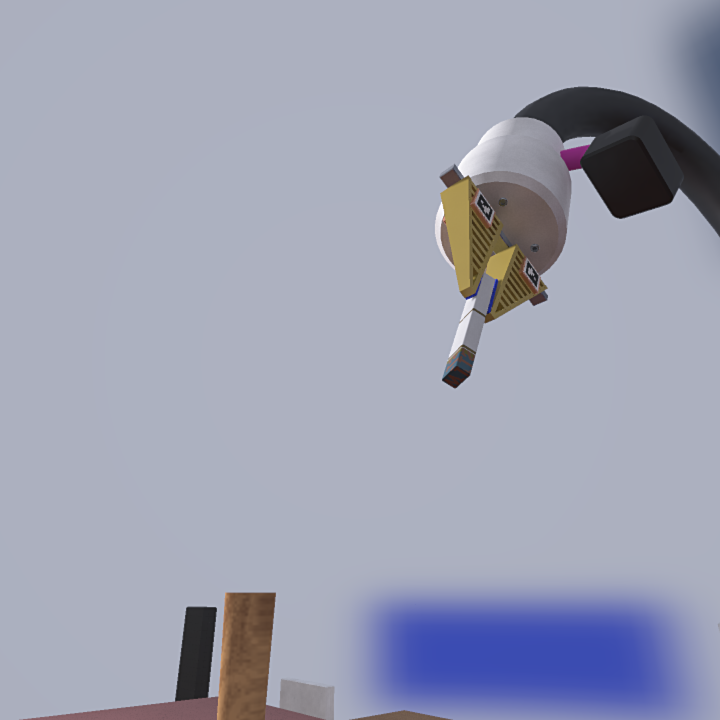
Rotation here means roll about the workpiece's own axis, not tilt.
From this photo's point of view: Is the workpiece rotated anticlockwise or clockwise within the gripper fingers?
Anticlockwise
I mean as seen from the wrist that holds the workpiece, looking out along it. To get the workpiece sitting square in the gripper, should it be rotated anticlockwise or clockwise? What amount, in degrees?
21° anticlockwise
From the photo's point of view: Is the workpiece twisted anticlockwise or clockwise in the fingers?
Anticlockwise
